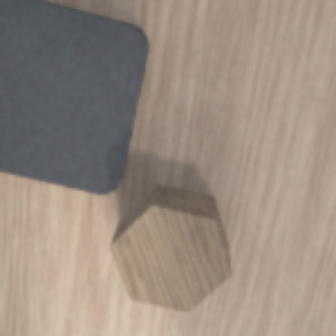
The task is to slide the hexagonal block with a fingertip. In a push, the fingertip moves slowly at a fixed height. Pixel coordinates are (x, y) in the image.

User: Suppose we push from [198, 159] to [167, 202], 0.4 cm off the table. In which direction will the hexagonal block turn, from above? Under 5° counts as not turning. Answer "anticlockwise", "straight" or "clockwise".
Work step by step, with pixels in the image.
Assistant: In the image, it goes mostly down.
The center of mass is at [172, 247]. Projected to the push's height, it's at [173, 239].
The push's line passes left of the center of mass.
Pushing down, left of the center of mass, turns it counterclockwise.
Answer: anticlockwise
